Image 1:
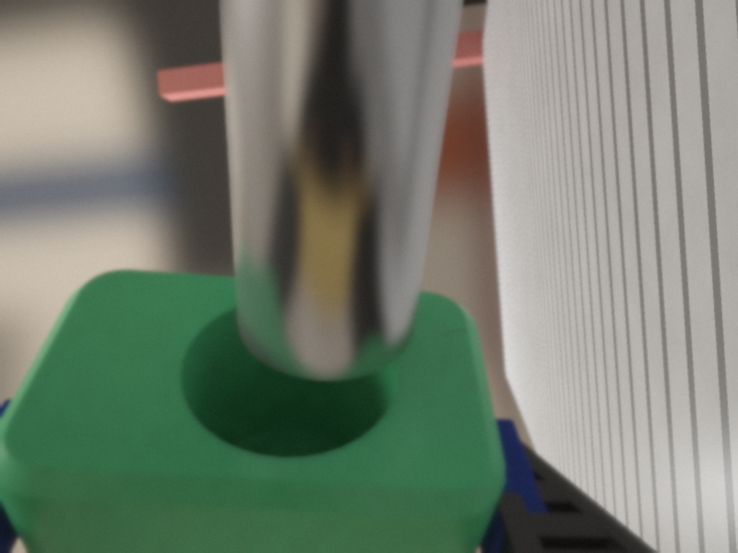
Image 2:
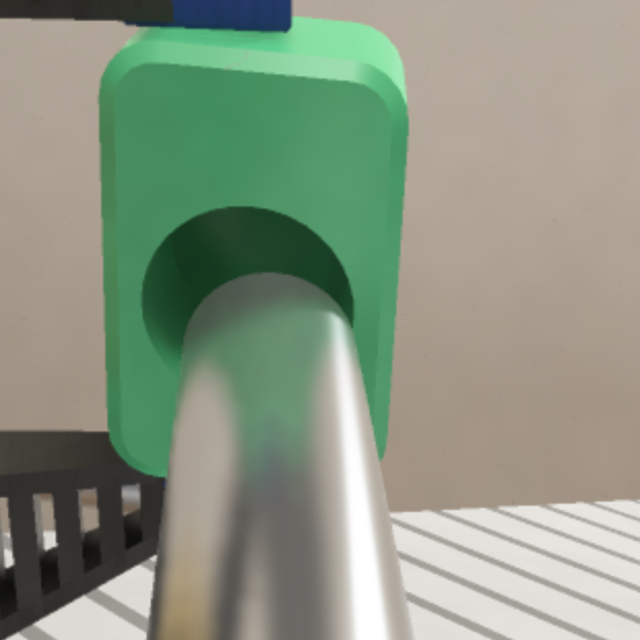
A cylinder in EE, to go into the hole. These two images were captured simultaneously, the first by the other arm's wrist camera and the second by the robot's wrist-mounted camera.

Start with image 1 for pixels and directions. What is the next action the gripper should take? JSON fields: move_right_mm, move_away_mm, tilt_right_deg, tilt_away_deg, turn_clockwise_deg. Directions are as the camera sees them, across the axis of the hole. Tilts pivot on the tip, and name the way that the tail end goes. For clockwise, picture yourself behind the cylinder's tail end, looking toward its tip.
{"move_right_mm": -3.6, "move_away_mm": -2.6, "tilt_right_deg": 2, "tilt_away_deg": -4, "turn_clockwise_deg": 0}
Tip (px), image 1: [326, 332]
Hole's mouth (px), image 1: [291, 366]
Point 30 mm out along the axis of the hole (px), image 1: [301, 112]
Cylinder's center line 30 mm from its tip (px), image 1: [339, 58]
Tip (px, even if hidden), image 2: [270, 349]
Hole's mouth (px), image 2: [248, 309]
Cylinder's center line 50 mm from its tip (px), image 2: [278, 552]
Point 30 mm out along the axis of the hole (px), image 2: [224, 413]
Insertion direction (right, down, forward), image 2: [-0.11, -0.46, 0.88]
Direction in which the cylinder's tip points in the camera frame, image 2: [-0.19, -0.44, 0.88]
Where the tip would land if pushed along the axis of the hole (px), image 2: [272, 340]
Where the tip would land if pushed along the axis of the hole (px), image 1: [325, 351]

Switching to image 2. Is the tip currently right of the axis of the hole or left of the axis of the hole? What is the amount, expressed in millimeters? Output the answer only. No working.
Right, 3.2 mm

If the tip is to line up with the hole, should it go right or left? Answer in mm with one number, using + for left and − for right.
+3.2
